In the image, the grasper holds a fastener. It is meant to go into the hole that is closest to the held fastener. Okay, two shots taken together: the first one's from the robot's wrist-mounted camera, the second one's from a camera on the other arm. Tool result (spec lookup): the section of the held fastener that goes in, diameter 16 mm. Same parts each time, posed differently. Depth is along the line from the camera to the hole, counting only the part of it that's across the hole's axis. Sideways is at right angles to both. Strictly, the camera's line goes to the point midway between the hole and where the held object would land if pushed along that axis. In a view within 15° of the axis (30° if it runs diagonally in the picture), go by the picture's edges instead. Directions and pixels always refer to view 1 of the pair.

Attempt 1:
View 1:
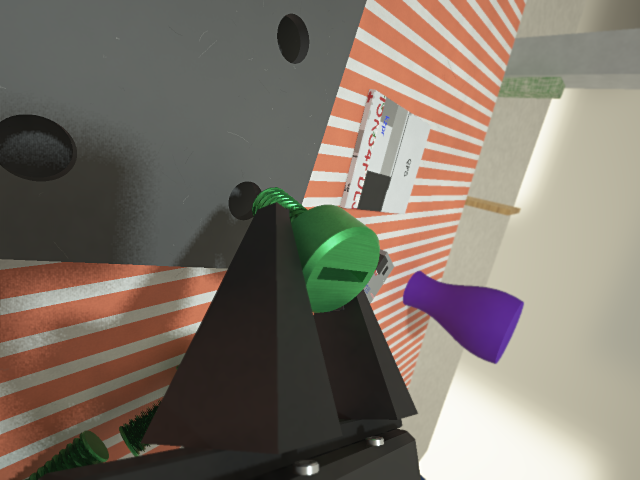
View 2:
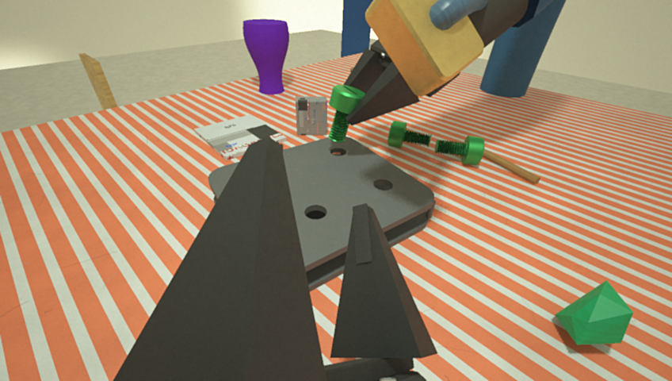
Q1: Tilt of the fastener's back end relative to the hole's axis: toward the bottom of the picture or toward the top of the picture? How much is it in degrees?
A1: 13° down
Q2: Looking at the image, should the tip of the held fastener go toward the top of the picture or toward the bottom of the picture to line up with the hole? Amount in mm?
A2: 2.1 mm down
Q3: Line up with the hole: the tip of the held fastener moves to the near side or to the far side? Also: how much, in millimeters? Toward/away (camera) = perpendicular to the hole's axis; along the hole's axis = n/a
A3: 0.9 mm to the near side

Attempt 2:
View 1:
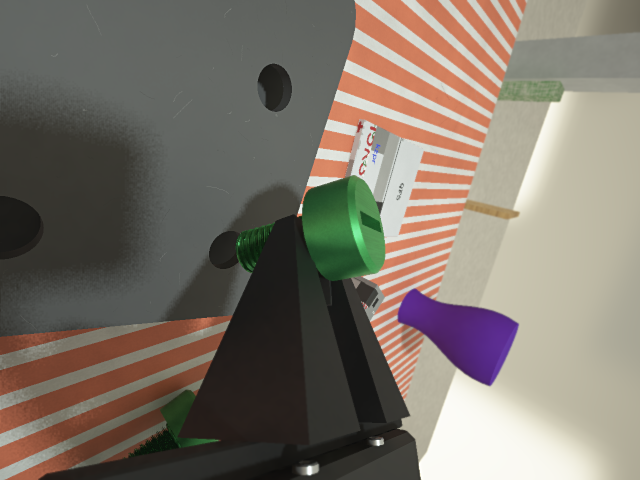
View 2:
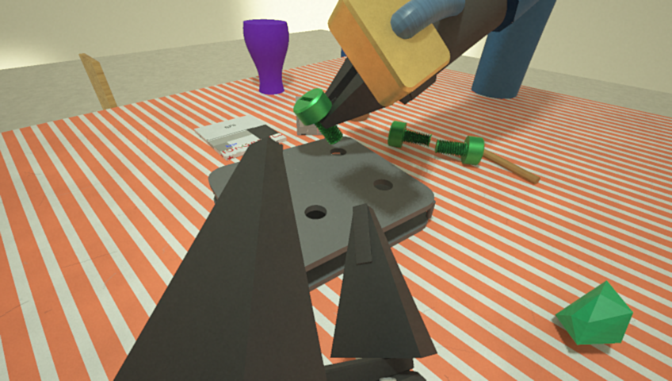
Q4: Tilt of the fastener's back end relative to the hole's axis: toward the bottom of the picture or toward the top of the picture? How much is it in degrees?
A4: 35° up
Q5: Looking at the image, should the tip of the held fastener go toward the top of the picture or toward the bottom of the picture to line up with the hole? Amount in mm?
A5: 3.6 mm down
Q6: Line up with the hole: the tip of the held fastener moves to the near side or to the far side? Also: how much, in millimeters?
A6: 4.1 mm to the far side

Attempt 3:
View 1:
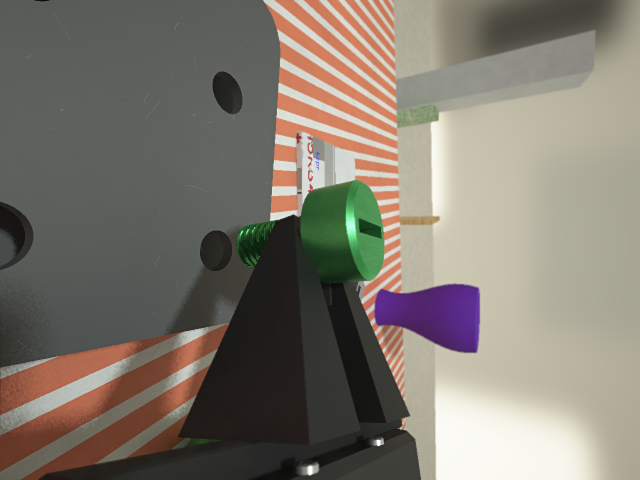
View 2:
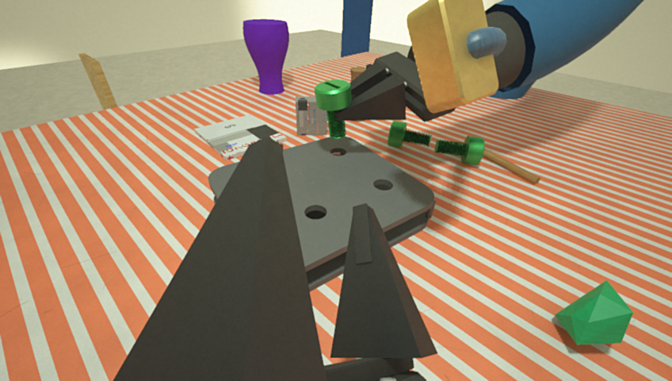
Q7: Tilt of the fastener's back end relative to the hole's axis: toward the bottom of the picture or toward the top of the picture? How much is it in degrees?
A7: 8° up
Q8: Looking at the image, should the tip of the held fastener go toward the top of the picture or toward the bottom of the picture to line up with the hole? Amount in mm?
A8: 2.1 mm down
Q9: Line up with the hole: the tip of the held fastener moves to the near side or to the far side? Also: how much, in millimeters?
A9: 1.2 mm to the far side

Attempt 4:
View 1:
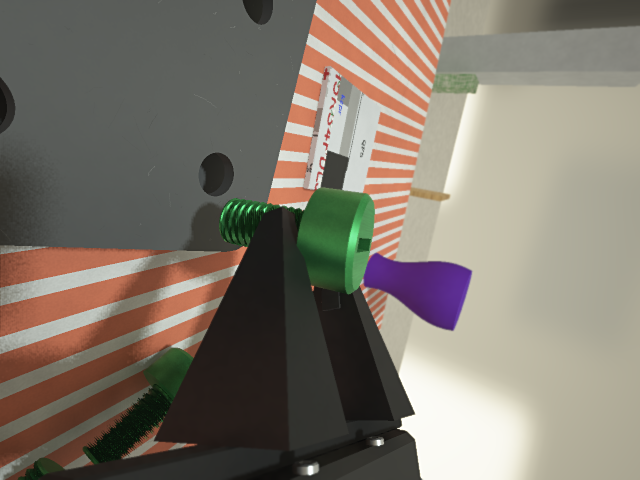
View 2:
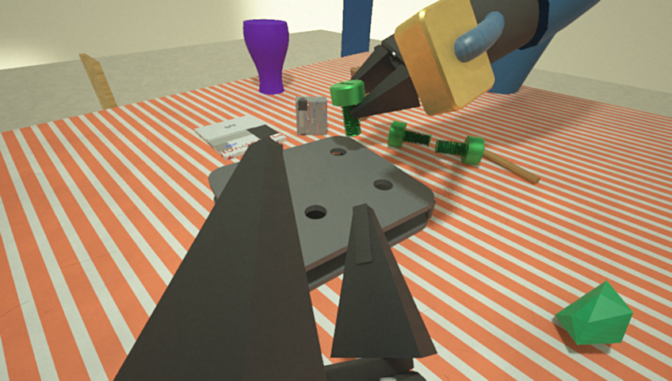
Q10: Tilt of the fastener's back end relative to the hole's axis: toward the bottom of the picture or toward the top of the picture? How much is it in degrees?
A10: 6° up
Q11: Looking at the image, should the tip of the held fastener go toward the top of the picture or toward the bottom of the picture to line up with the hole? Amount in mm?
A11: 14.3 mm up
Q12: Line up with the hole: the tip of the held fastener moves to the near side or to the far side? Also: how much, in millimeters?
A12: 3.2 mm to the far side

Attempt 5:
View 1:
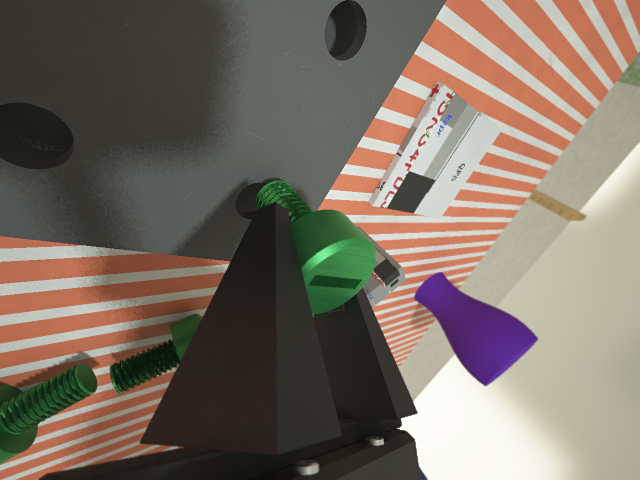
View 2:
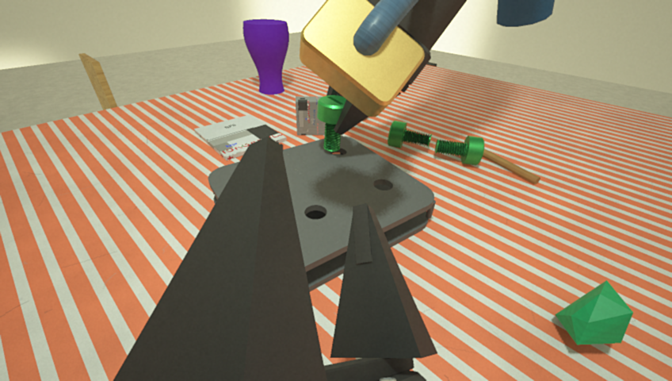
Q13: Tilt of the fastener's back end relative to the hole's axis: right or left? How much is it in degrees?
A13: 3° left
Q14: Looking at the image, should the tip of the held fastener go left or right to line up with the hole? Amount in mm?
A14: 6.4 mm left

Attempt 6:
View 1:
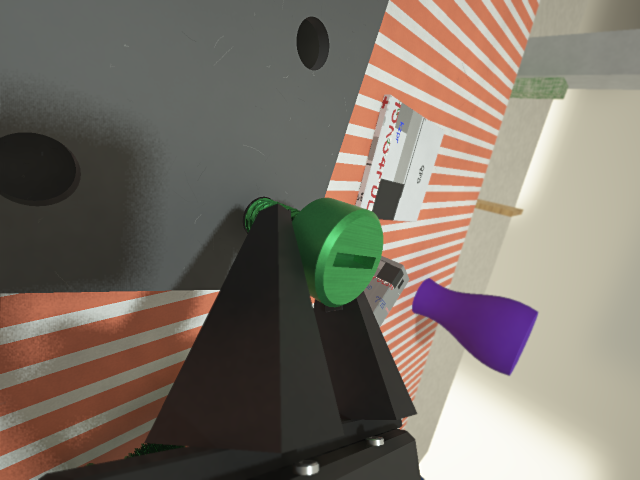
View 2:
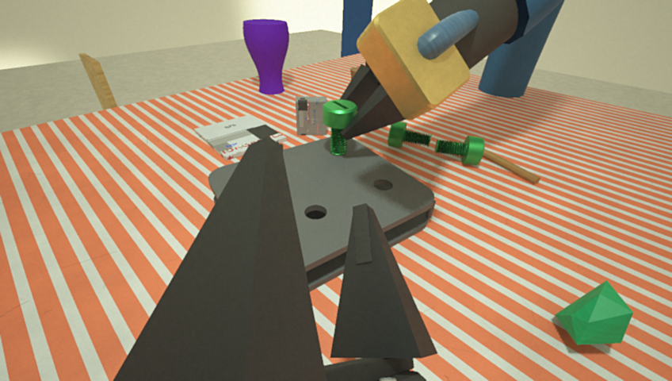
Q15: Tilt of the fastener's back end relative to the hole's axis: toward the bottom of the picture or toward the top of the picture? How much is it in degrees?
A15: 0°
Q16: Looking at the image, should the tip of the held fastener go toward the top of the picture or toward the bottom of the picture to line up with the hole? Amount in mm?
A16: 0.0 mm
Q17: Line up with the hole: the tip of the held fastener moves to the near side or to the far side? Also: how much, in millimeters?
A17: 0.0 mm
